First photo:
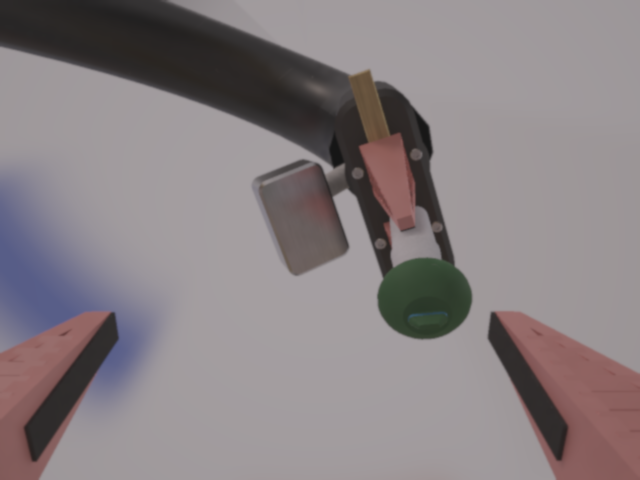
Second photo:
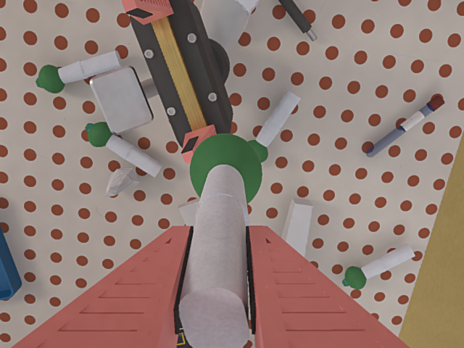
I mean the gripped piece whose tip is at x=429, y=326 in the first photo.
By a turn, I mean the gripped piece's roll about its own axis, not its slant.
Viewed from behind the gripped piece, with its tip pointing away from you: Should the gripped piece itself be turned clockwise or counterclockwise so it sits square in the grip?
clockwise
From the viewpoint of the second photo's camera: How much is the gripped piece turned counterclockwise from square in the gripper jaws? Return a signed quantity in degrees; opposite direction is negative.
10
